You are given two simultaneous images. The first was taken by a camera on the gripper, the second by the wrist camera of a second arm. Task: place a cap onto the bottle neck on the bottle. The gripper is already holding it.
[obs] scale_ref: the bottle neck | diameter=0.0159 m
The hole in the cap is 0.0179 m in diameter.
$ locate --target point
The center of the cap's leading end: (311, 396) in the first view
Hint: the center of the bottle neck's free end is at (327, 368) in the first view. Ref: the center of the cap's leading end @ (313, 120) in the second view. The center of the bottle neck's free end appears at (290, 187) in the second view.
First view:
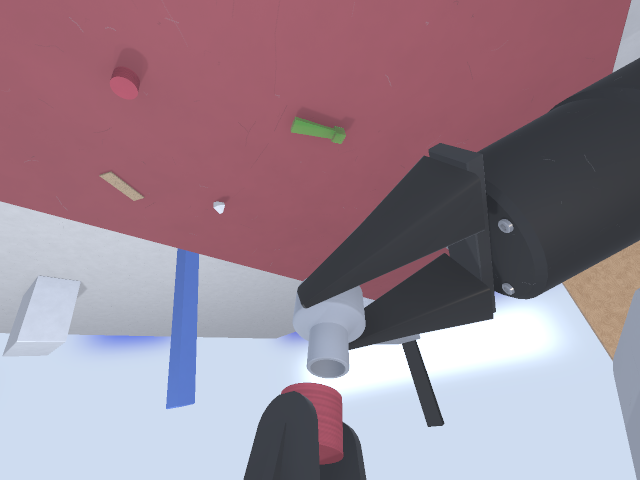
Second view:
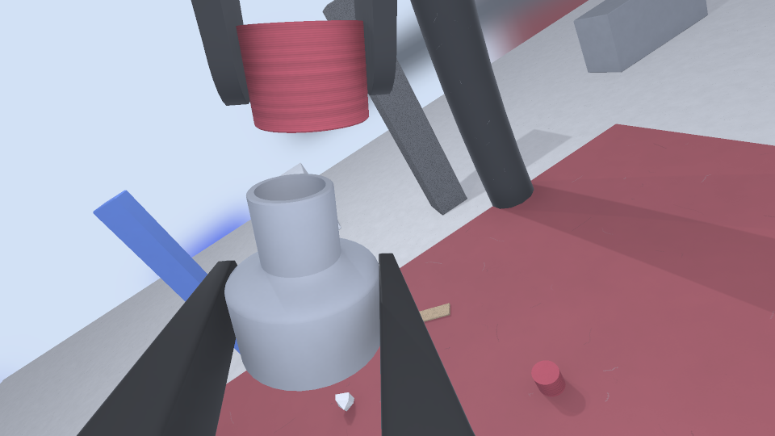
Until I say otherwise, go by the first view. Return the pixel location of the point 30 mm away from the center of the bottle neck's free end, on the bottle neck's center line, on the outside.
(325, 472)
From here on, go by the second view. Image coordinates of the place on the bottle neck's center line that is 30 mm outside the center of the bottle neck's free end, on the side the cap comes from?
(261, 2)
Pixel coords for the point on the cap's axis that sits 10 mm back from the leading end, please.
(305, 61)
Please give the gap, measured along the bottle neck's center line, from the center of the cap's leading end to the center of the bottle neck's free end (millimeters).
11
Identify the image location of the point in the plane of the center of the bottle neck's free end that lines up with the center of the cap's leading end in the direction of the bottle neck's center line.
(320, 179)
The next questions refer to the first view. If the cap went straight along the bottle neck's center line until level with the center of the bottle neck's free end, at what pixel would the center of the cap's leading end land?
(313, 363)
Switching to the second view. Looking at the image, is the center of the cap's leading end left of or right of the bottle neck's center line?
right
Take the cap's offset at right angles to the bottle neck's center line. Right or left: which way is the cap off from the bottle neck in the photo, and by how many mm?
Right, 6 mm
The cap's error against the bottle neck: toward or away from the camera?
Away
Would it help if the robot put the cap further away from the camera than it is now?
No
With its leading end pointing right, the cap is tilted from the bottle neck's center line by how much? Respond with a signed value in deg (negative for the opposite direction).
0
